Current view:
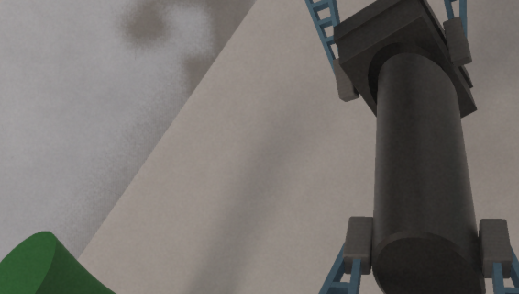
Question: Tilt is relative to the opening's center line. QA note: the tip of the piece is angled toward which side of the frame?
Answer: Right

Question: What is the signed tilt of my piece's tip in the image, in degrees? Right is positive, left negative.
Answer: 5°

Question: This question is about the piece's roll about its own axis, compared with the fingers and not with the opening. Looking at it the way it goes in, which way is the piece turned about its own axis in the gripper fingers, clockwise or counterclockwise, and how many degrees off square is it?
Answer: 30° counterclockwise

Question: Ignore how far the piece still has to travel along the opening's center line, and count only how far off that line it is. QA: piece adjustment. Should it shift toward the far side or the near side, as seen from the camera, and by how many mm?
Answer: Far side, 3.6 mm

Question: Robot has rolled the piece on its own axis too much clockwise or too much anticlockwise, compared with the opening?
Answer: anticlockwise

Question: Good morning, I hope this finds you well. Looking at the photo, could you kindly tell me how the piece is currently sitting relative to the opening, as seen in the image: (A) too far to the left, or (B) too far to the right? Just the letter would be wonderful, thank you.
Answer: B

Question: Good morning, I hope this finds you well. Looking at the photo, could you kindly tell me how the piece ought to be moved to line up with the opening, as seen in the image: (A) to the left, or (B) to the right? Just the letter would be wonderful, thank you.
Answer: A

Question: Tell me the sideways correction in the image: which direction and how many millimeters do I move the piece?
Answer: Left, 2.7 mm
